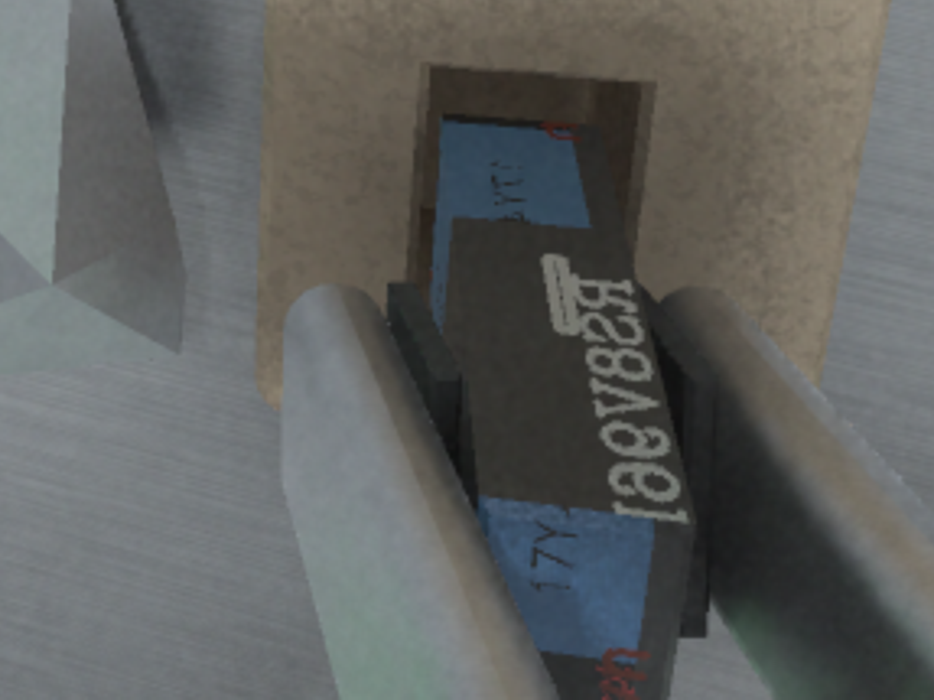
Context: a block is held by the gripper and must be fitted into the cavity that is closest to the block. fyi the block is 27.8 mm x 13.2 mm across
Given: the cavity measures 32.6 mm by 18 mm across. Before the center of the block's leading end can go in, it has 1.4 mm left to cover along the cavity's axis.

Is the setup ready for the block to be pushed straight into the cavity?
Yes. It's lined up and straight, so push it straight in.
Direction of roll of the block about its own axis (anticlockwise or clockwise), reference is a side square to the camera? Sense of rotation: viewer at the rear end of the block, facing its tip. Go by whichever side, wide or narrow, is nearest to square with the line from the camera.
clockwise
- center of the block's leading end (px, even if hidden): (506, 243)
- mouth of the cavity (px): (521, 232)
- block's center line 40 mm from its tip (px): (559, 619)
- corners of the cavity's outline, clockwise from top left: (430, 72), (644, 88), (607, 383), (410, 361)
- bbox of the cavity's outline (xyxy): [410, 72, 644, 383]
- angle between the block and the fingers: 18.2 degrees
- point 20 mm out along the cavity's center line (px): (546, 391)
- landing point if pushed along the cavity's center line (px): (505, 233)
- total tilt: 0.1 degrees
